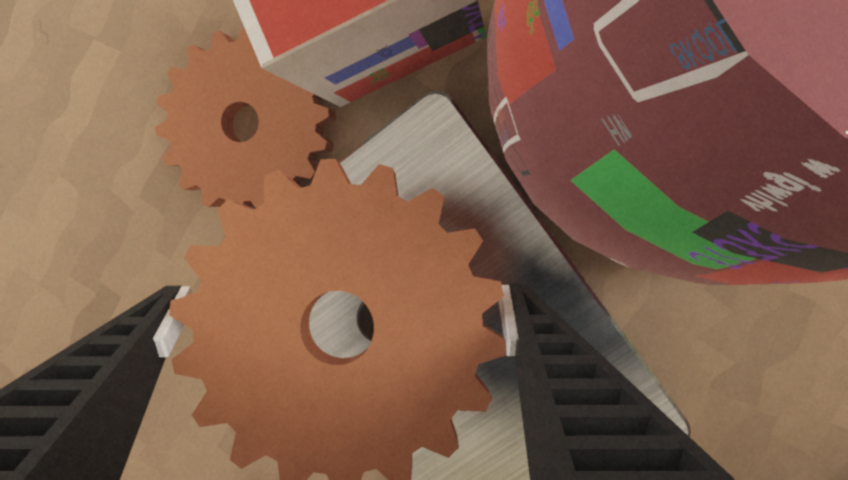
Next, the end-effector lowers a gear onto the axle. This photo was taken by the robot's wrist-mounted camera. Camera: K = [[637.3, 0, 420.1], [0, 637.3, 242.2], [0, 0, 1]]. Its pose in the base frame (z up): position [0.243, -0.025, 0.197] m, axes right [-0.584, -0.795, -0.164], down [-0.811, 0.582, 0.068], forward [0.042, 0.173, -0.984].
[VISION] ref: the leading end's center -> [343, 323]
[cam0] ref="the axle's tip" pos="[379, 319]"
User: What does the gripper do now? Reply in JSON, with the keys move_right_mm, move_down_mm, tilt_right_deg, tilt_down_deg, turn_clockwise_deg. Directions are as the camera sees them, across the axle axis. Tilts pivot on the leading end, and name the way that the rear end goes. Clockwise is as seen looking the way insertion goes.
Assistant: {"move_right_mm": 4.0, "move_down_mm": 1.5, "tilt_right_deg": -8, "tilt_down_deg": 5, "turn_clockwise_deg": 0}

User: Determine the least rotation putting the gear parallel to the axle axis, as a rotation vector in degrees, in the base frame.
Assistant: [-10, 1, 0]

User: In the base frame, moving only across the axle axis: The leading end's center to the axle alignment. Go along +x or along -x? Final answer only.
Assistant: -x

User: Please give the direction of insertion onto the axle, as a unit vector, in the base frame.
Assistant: [0.00, 0.00, -1.00]

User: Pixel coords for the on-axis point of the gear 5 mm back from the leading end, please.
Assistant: [339, 326]

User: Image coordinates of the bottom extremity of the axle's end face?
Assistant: [379, 341]

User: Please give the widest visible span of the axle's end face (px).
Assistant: 44

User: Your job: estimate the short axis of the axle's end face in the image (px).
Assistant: 42

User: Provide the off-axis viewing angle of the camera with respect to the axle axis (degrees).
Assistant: 17

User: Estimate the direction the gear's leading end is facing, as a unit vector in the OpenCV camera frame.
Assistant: [0.02, 0.02, 1.00]

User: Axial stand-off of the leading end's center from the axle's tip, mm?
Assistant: 12 mm

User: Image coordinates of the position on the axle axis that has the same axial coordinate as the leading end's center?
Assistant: [364, 331]

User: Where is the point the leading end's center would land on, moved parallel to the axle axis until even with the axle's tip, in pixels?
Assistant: [360, 311]
